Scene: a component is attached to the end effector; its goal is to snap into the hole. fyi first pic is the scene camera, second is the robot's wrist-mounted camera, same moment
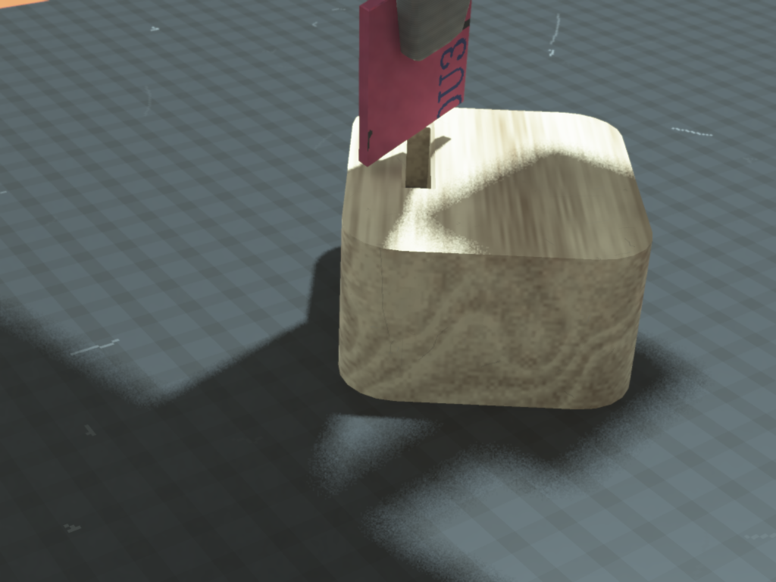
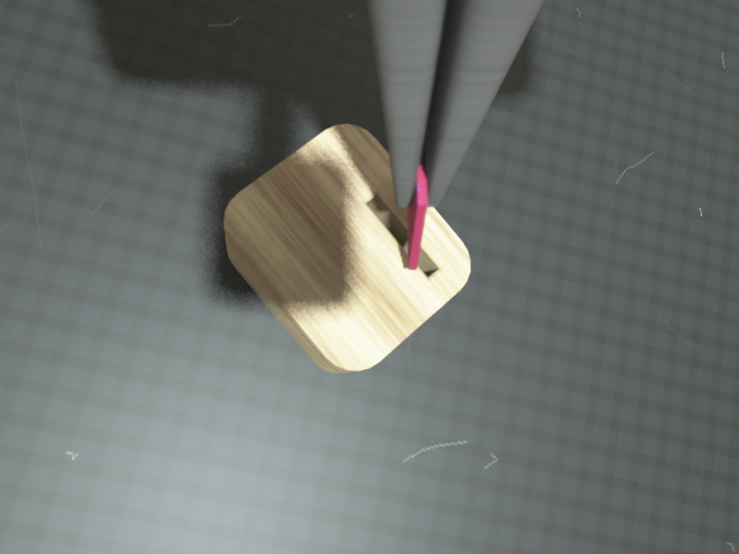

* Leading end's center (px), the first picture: (412, 131)
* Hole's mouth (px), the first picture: (418, 153)
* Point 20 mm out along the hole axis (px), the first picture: (424, 43)
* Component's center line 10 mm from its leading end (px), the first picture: (414, 86)
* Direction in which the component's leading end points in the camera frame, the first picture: [-0.02, 0.66, 0.75]
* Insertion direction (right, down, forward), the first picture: [-0.04, 0.86, 0.51]
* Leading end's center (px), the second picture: (411, 228)
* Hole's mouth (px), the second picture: (403, 235)
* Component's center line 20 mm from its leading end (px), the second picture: (416, 186)
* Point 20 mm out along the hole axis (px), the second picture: (424, 214)
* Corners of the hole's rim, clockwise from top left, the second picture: (366, 202), (377, 193), (440, 267), (428, 277)
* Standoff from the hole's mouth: 4.0 mm
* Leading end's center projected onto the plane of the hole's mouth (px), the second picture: (407, 232)
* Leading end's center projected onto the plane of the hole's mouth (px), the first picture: (411, 152)
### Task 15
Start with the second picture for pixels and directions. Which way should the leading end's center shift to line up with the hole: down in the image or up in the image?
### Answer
Down
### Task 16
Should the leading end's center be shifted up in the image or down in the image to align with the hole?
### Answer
Down
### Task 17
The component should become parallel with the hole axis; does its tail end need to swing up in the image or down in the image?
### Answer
Down
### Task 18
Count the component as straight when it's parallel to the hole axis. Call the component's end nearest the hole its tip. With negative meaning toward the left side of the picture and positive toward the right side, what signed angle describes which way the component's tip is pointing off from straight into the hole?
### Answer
+11°
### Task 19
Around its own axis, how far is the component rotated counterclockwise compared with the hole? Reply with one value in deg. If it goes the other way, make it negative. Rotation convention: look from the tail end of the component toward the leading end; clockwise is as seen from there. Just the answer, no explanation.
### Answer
-42
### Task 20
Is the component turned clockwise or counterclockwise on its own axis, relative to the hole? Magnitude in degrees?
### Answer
42° clockwise
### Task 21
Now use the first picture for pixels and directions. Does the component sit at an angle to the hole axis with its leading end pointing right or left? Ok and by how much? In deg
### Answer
0°
